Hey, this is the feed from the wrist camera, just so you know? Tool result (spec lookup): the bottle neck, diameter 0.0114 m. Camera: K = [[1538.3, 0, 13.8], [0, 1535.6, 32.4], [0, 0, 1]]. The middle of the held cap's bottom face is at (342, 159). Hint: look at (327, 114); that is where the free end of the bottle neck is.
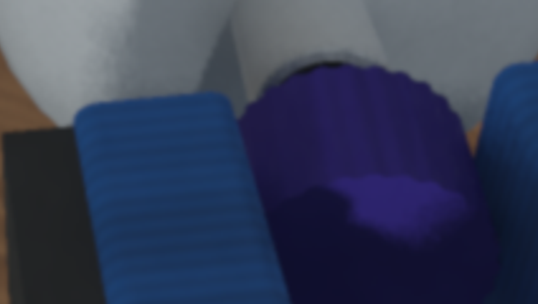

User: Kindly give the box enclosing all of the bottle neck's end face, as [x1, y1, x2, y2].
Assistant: [253, 48, 402, 177]

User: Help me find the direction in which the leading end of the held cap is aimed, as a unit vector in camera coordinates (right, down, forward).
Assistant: [0.03, -0.60, 0.80]

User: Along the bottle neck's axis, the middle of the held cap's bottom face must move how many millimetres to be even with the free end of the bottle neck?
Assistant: 7 mm

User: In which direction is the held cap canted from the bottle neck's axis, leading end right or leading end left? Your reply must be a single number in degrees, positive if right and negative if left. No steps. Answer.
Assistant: 4

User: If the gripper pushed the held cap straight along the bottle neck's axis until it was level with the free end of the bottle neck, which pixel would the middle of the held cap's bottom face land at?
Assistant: (327, 112)

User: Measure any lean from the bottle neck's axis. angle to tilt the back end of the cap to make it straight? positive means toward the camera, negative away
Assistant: +10°

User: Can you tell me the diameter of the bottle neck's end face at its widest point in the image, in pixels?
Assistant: 150 px

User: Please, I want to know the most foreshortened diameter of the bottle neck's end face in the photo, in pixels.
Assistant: 126 px

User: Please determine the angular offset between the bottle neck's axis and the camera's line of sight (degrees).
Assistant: 31°

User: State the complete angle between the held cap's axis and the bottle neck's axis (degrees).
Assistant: 11°

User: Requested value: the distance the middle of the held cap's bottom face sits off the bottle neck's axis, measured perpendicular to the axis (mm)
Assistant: 0 mm
